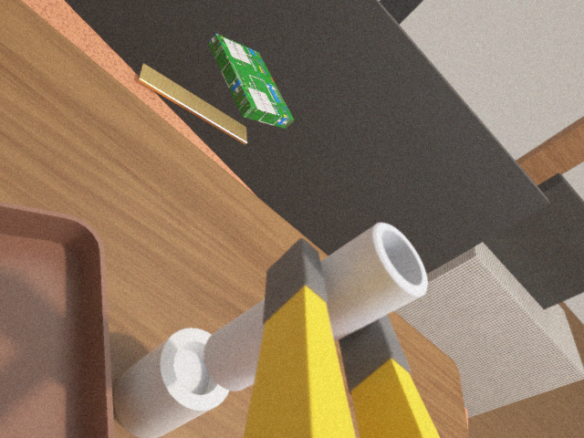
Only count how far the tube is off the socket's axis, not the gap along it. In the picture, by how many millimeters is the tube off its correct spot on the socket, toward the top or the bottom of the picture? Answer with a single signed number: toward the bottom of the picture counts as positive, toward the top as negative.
+4.3 mm
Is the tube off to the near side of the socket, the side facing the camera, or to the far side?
near
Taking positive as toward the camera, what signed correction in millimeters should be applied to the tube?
-10.8 mm
